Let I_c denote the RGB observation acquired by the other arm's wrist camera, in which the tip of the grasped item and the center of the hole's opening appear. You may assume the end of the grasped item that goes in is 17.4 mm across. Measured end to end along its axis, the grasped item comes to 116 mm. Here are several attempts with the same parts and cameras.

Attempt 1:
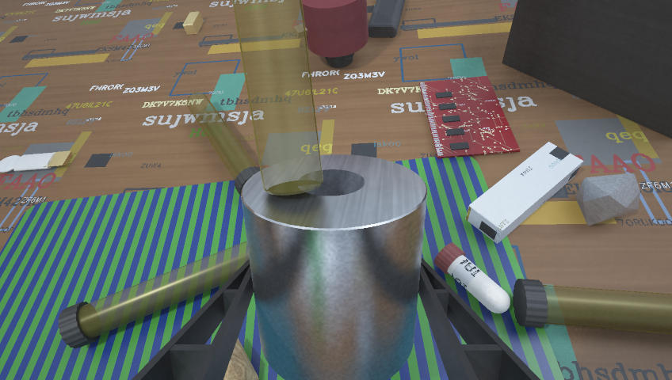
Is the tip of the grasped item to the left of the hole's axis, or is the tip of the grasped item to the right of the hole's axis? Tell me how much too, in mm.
left, 11.1 mm
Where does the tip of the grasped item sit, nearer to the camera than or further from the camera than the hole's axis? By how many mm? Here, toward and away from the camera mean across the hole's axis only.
nearer, 6.4 mm
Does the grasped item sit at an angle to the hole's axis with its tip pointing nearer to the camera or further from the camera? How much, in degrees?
nearer, 9°

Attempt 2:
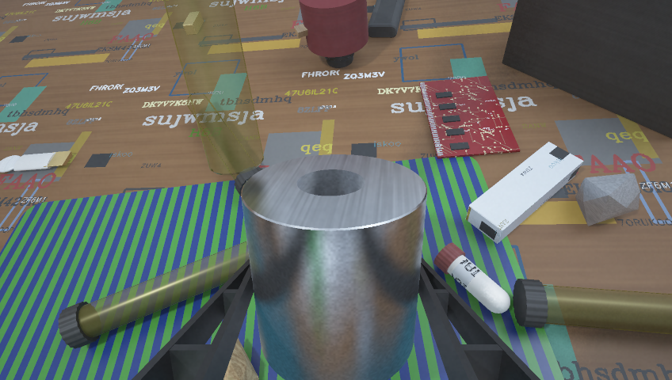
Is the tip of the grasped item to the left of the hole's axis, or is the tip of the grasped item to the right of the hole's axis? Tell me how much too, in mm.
left, 28.6 mm
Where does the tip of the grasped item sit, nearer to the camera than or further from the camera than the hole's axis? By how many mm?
further, 11.6 mm
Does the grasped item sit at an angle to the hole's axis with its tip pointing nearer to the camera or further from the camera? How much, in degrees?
further, 3°

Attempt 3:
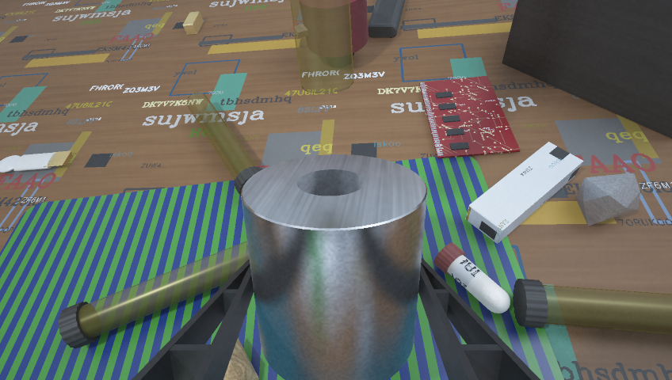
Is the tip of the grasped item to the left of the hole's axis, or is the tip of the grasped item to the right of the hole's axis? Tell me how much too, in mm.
left, 0.3 mm
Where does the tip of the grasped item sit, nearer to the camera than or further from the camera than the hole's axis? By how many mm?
further, 19.7 mm
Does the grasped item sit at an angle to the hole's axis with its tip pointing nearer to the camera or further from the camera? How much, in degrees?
further, 8°

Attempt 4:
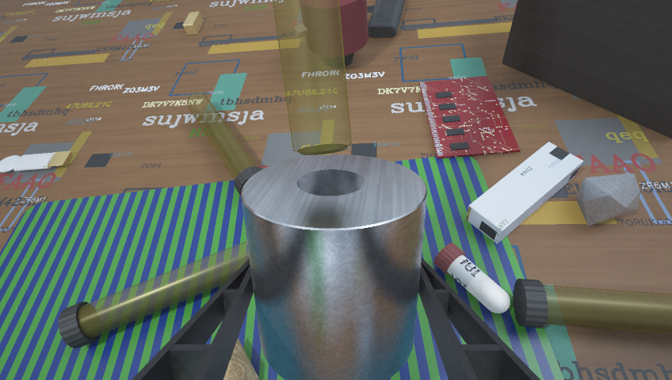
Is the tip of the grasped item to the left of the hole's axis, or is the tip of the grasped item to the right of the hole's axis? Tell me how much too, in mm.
left, 2.2 mm
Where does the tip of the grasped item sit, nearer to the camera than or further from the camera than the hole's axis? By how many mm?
nearer, 1.3 mm
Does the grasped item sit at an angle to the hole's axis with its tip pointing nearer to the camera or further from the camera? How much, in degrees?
nearer, 7°

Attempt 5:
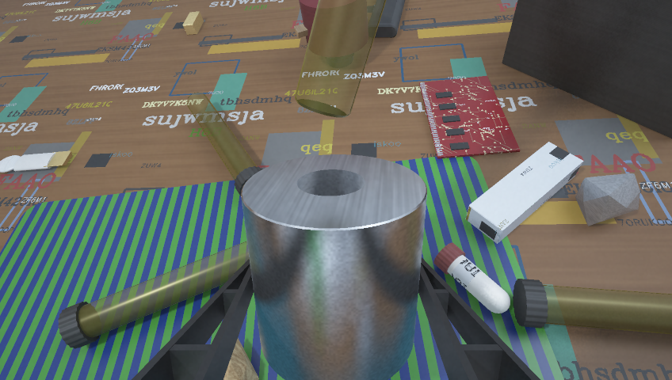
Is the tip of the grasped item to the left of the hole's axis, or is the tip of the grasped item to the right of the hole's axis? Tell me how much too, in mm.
left, 2.1 mm
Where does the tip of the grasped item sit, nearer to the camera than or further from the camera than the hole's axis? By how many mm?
further, 6.2 mm
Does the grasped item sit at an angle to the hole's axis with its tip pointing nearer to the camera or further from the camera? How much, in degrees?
further, 1°
